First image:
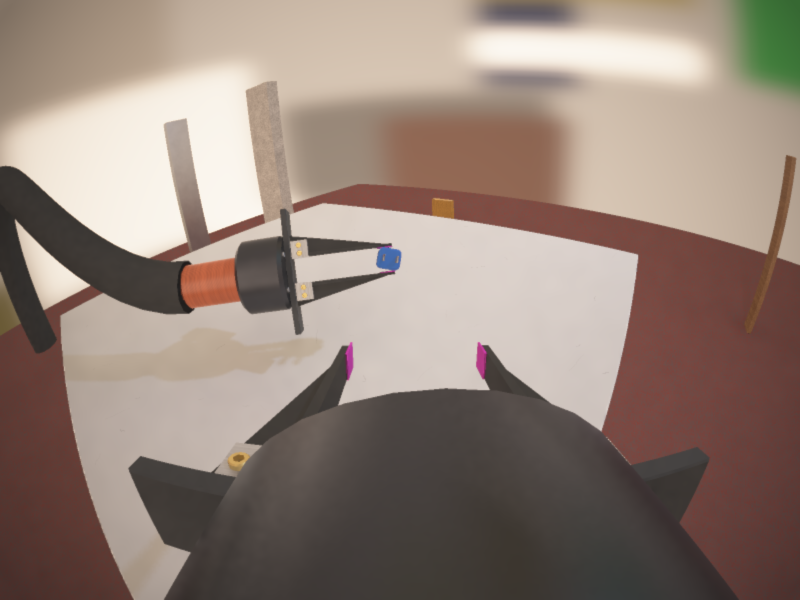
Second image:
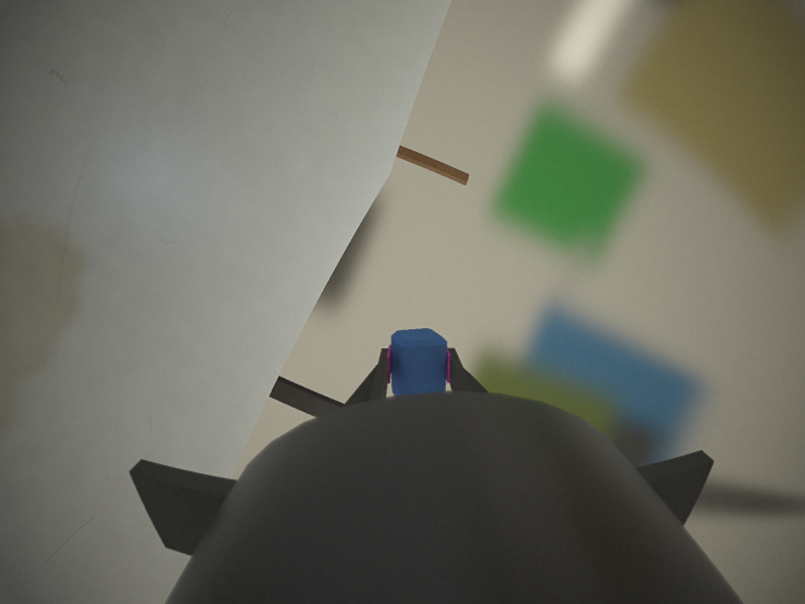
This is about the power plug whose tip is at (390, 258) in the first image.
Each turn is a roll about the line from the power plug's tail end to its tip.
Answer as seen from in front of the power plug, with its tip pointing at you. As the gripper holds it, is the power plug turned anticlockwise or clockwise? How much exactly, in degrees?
Clockwise, 16°
